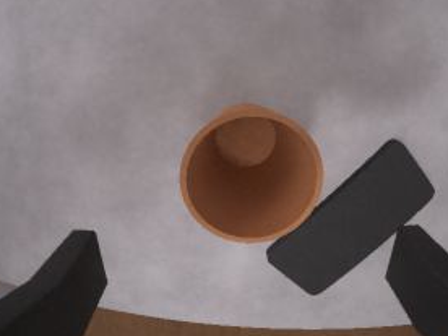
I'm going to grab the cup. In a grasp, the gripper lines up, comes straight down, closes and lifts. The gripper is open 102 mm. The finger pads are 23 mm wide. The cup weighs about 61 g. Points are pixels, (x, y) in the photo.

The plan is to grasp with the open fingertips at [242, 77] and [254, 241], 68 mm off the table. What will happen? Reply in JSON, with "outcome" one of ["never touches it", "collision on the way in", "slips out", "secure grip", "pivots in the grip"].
{"outcome": "secure grip"}
